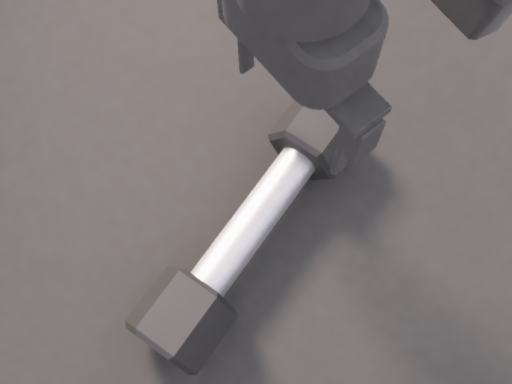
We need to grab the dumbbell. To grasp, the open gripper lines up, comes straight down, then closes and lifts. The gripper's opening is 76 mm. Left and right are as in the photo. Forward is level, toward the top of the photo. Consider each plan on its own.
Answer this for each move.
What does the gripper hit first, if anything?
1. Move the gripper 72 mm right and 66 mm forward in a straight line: Nothing
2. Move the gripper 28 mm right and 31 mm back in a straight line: Nothing
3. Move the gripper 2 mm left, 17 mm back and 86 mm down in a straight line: The table
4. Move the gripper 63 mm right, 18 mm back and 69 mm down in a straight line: The dumbbell
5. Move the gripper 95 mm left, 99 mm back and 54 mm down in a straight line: The dumbbell
